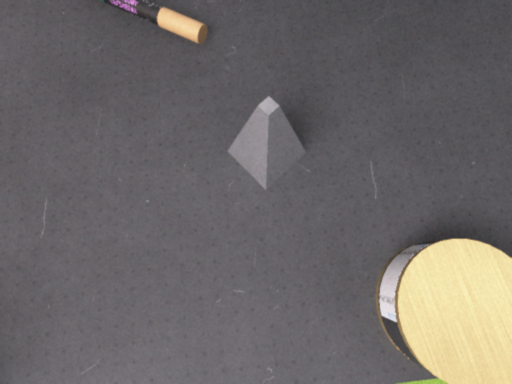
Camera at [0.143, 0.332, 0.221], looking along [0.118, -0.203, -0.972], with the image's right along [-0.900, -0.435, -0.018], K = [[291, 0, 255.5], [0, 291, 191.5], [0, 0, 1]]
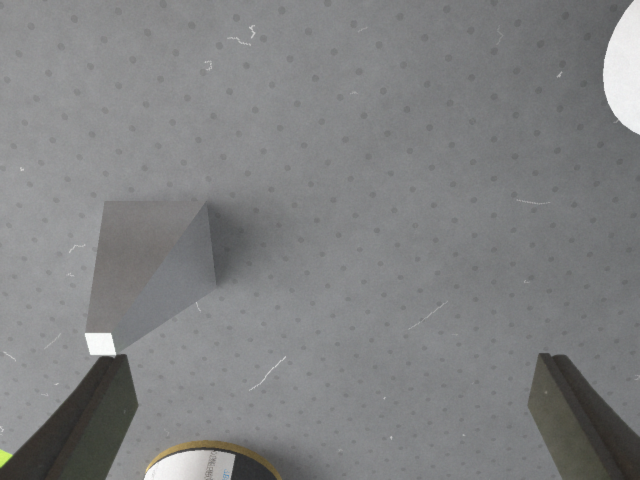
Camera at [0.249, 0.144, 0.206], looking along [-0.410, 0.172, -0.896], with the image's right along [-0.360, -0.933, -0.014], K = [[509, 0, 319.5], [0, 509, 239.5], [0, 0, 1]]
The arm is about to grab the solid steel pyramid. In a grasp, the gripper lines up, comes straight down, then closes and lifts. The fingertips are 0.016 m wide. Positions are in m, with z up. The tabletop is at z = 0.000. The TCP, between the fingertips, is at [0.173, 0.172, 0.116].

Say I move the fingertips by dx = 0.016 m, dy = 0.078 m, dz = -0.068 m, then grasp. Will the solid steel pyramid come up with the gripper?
Yes

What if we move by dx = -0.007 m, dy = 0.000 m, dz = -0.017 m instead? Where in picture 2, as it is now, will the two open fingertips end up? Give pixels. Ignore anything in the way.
[168, 352] and [512, 351]

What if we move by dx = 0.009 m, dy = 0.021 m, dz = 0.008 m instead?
[17, 401] and [438, 400]

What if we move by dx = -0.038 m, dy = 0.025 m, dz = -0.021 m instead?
[149, 444] and [447, 444]

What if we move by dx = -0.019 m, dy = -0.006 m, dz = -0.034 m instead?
[221, 343] and [524, 342]

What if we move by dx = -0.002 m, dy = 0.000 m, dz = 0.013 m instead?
[117, 427] and [555, 427]
